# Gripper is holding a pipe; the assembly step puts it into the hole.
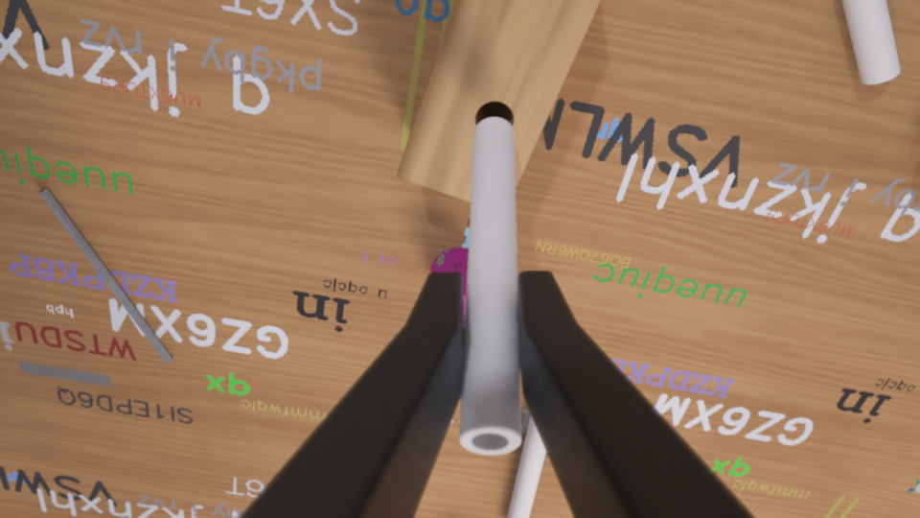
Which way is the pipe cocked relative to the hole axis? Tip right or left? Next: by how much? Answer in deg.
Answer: 1° right

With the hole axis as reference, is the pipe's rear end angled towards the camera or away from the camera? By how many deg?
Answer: 16° away

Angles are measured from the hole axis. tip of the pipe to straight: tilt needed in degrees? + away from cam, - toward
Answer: +16°
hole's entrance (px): x=494, y=120
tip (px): x=494, y=133
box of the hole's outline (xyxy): [475, 101, 514, 138]
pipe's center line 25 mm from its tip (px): x=493, y=207
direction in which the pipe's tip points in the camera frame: [0.03, -0.73, 0.69]
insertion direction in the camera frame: [0.03, -0.51, 0.86]
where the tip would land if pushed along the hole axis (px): x=494, y=120
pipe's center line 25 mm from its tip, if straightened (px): x=494, y=178
